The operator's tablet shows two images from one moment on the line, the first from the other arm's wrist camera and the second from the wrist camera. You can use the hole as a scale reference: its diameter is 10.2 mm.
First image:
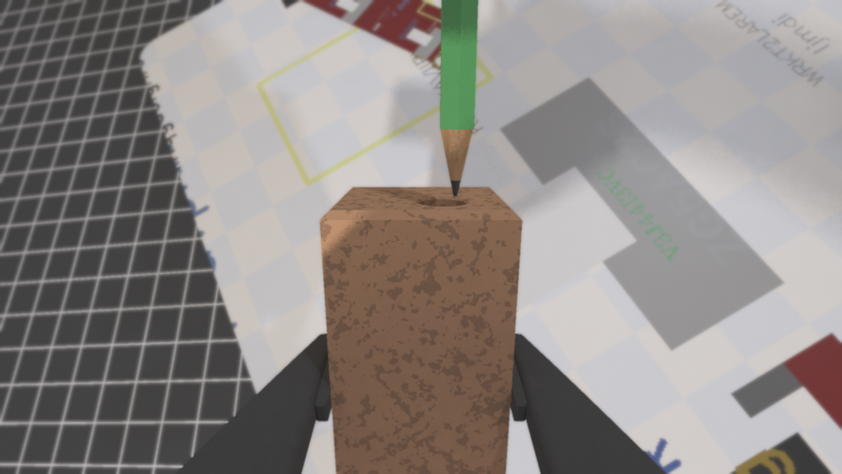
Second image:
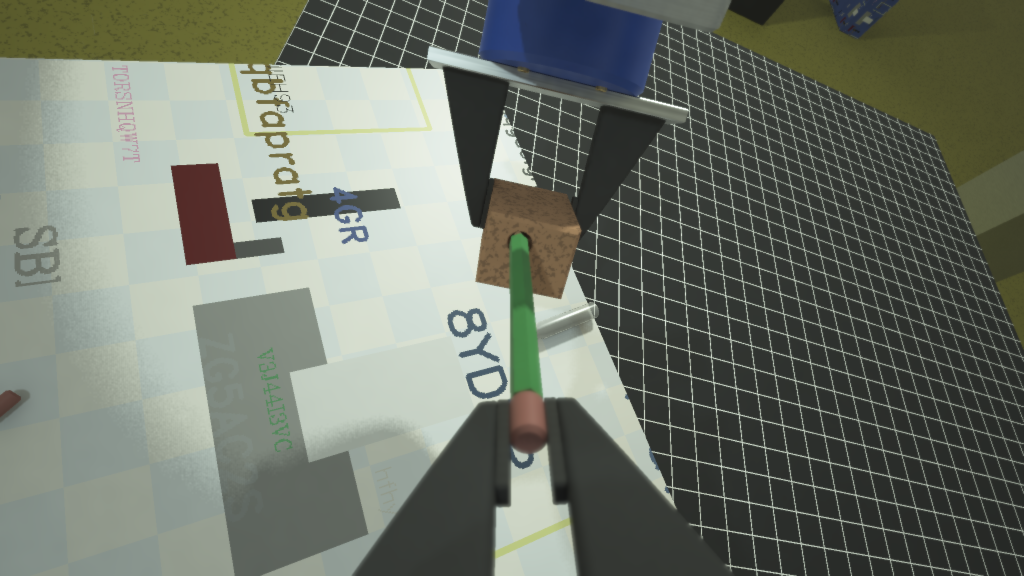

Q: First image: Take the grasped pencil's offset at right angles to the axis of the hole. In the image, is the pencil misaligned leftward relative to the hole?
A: No
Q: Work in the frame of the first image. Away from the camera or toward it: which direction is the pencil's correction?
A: Away from the camera.
